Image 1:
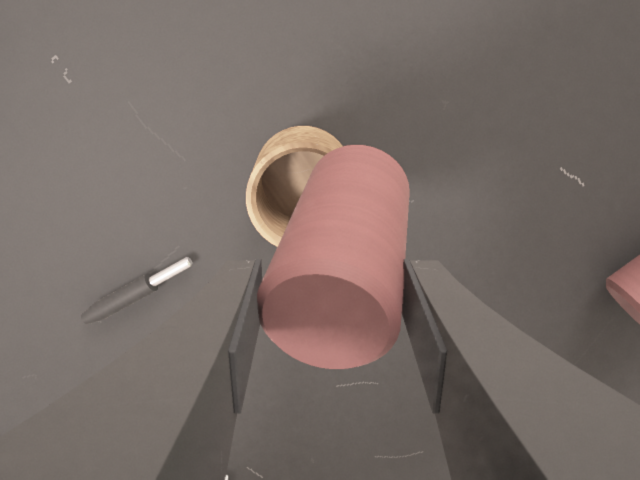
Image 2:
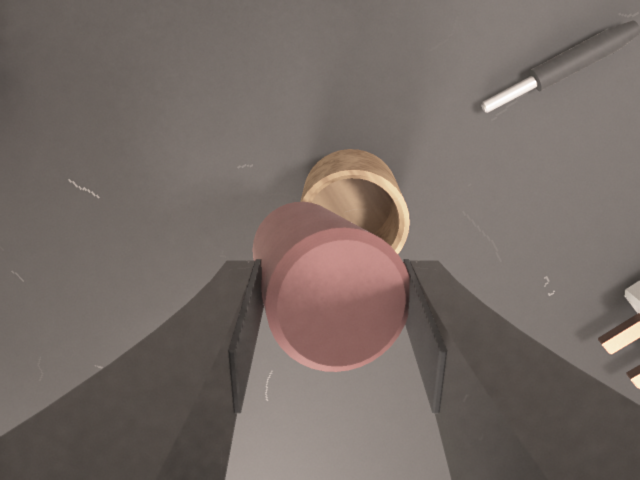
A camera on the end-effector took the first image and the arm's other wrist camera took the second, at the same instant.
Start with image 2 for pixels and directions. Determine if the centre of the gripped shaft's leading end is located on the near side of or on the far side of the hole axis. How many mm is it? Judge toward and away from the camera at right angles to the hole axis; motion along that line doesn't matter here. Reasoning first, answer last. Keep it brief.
Image 2: tip at (300,248), hole at (352,225)
Image 1: tip at (358,189), hole at (303,200)
Let g be the gap along the axis, d the offset away from image 2's camera, and s the offset to the right in image 2
s ≈ -15.6 mm
In image 2 it looks 5.7 mm out along the axis: 0.35 g + 0.93 d + 0.14 s = 5.7
In image 1 it looks -3.0 mm out along the axis: 0.3 g - 0.95 d - 0.04 s = -3.0
Solving: g = 6.7 mm, d = 5.9 mm
Answer: 5.9 mm to the far side
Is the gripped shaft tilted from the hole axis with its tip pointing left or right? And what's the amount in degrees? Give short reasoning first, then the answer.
Tip at (300,248)
50 mm back along its center line: (336,296)
If it were straight, that would be at (281,345)
The difference has a component of 51.8 px right
At about 4.95 px/mm, that's 51.8 / 4.95 = 10.5 mm
Its tail end leans asin(10.5 / 50) = 12° that way, so its tip points left
Answer: 12° left
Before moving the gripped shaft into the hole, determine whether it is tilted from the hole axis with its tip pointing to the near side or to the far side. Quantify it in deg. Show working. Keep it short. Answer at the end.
Tip at (300,248)
50 mm back along its center line: (336,296)
If it were straight, that would be at (281,345)
The difference has a component of 46.2 px to the near side
At about 4.25 px/mm, that's 46.2 / 4.25 = 10.9 mm
Its tail end leans asin(10.9 / 50) = 13° that way, so its tip points to the far side
Answer: 13° to the far side
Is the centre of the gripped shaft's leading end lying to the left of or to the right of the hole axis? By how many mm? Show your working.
Tip at (300,248), hole at (352,225)
Gap along the axis ≈ 6.7 mm
Pushed straight in, it lands at (301,240)
Its miss has a component of 49.9 px left
Scale that way ≈ 3.19 px/mm
Offset = 49.9 / 3.19 = 15.6 mm
Answer: 15.6 mm left
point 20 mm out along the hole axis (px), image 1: (304,222)
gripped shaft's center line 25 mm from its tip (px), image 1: (346,237)
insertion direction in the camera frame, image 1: [-0.04, -0.38, 0.92]
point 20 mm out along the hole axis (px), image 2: (354,250)
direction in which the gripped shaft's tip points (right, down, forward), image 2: [-0.19, -0.17, 0.97]
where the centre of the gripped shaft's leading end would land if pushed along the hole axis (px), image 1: (356,182)
